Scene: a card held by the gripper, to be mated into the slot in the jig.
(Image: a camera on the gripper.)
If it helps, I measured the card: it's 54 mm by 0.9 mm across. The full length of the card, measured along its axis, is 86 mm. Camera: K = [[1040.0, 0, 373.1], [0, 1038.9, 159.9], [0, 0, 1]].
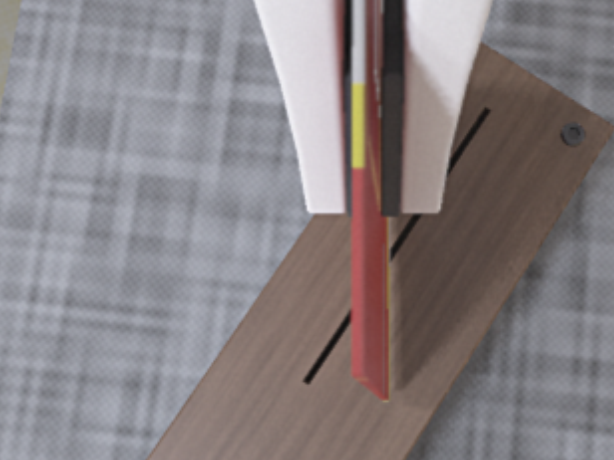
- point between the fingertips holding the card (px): [373, 171]
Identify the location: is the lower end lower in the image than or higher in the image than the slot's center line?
higher
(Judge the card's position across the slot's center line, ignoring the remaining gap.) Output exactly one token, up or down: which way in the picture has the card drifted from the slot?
up
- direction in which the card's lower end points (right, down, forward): [0.04, 0.25, 0.97]
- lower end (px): [386, 230]
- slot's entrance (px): [399, 242]
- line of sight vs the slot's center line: 8°
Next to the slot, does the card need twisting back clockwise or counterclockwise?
clockwise
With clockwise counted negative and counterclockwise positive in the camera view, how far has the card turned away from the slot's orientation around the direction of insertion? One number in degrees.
+34°
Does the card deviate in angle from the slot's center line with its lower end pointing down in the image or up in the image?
down
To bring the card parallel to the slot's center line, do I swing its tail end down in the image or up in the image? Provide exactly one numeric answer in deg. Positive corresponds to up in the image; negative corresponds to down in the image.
-3
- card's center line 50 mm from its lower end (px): [375, 150]
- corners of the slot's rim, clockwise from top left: [481, 111], [488, 115], [312, 380], [305, 375]
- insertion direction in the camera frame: [-0.01, 0.20, 0.98]
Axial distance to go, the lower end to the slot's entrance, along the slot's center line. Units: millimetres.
Hard to tell from nearly end-on: probably 0 to 16 mm. A look from the side would settle it.
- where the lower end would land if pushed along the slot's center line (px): [386, 232]
